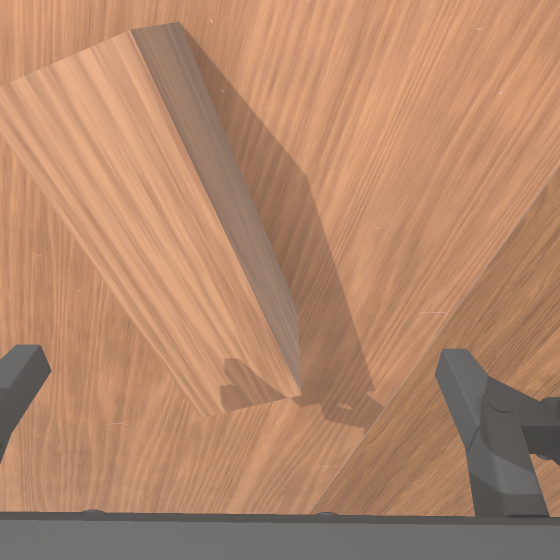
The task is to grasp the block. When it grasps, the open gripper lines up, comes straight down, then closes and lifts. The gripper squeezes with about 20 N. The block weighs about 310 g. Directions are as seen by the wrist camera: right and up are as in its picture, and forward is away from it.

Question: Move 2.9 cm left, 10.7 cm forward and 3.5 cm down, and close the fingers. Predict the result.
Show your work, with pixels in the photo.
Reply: Open fingertips: (106, 385) and (303, 387)
Their height above the table: 4.6 cm
Way in: clear.
The fingers overlap it by 1.8 cm from their tips.
They meet a corner or a slope.
That's too steep for friction to hold.
Answer: It slips out as the fingers close.

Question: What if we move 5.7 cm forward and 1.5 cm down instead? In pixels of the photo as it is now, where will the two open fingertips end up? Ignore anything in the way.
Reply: (126, 367) and (383, 370)

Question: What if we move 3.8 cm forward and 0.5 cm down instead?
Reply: (107, 351) and (397, 354)

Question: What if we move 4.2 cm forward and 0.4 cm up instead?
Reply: (111, 324) and (393, 327)
